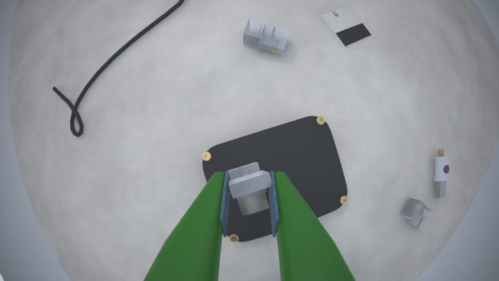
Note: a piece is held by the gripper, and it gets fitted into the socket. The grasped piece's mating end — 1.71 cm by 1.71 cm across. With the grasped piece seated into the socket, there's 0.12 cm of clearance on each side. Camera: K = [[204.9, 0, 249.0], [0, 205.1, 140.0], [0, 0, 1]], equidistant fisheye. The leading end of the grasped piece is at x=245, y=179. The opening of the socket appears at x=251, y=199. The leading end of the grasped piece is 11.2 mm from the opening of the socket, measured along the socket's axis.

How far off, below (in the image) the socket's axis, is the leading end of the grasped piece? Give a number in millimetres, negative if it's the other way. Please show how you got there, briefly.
Tip at x=245, y=179, socket at x=251, y=199
Gap along the axis ≈ 11.2 mm
Pushed straight in, it lands at x=246, y=177
Its miss has a component of 21.8 px up in the image
Scale that way ≈ 1.47 px/mm
Offset = 21.8 / 1.47 = 14.8 mm
Final answer: -14.8
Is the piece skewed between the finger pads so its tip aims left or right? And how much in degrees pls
Left, 5 degrees
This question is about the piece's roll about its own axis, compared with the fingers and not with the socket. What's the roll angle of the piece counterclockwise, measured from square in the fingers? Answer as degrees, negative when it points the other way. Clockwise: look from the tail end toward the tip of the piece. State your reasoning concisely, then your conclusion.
Across its tip, its midline runs from x=233, y=183 to x=258, y=175
Square in the fingers, that would run from x=232, y=179 to x=258, y=179
So it's rolled about 17° counterclockwise
Final answer: 17
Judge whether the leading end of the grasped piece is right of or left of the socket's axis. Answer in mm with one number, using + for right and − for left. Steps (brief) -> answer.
Tip at x=245, y=179, socket at x=251, y=199
Gap along the axis ≈ 11.2 mm
Pushed straight in, it lands at x=246, y=177
Its miss has a component of 5.9 px left
Scale that way ≈ 1.5 px/mm
Offset = 5.9 / 1.5 = 3.9 mm
Final answer: -3.9
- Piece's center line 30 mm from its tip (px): x=250, y=185
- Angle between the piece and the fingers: 41 degrees
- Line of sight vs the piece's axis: 7 degrees
